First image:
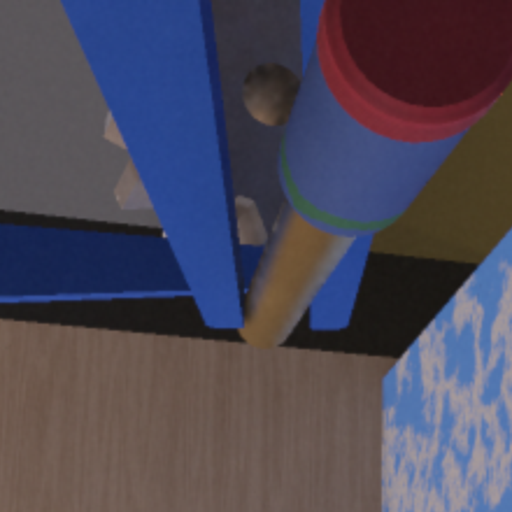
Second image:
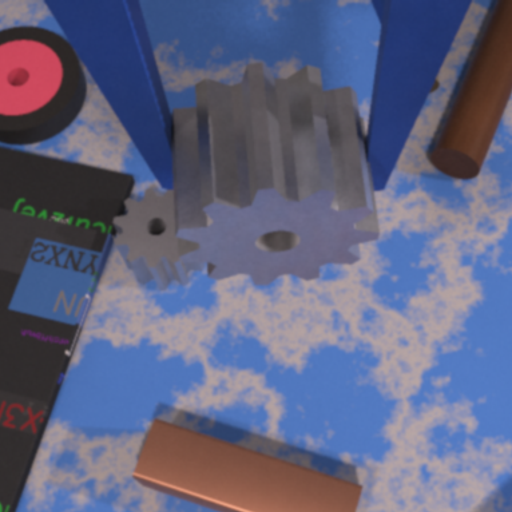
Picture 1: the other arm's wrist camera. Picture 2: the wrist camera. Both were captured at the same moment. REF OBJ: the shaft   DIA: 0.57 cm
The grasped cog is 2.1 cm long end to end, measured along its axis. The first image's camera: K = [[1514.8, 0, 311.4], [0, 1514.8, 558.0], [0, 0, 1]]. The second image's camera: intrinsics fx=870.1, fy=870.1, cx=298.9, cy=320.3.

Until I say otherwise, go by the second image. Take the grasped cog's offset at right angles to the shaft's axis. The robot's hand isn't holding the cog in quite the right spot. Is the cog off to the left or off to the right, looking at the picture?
It's off to the left.
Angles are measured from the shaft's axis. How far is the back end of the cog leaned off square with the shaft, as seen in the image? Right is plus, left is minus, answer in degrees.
4°
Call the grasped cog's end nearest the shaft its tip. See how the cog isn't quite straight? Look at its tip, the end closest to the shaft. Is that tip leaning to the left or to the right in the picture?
Left
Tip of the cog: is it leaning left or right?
Left.
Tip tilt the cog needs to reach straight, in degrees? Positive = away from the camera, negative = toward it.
-8°
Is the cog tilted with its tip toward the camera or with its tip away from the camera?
It's tilted 8° with its tip away from the camera.
